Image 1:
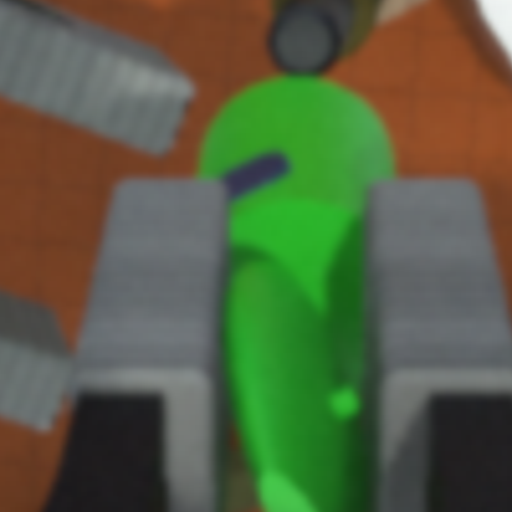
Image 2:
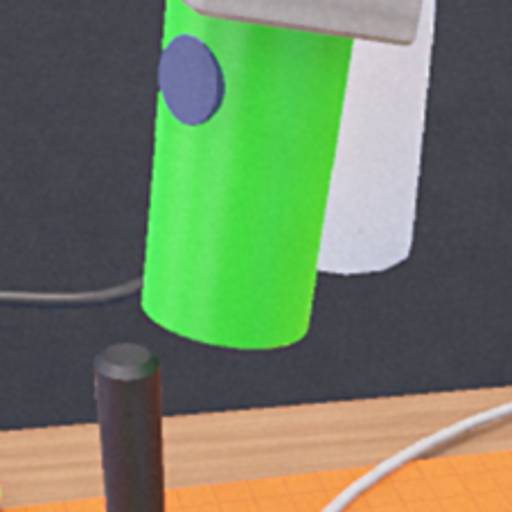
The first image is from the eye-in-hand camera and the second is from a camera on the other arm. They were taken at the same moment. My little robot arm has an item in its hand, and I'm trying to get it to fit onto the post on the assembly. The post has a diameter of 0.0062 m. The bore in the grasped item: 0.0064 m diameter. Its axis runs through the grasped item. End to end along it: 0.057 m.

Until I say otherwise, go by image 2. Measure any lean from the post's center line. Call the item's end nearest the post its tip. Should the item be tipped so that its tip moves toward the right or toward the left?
Its tip should move toward the right.

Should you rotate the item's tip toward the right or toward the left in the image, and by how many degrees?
Toward the right, 7.2°
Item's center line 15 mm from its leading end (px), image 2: (245, 155)
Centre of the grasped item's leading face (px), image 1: (296, 168)

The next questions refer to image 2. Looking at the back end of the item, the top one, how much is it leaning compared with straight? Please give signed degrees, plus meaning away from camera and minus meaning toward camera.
+6.8°
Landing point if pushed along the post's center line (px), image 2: (225, 344)
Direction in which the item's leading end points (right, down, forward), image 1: [0.00, -0.41, 0.91]
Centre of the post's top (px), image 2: (126, 354)
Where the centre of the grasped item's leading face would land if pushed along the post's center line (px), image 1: (299, 161)
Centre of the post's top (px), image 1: (303, 43)
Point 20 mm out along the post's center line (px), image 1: (281, 82)

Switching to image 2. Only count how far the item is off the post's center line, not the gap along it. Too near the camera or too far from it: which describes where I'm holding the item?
Too far from it.
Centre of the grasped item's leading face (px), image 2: (225, 316)
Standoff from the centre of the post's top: 3.0 mm
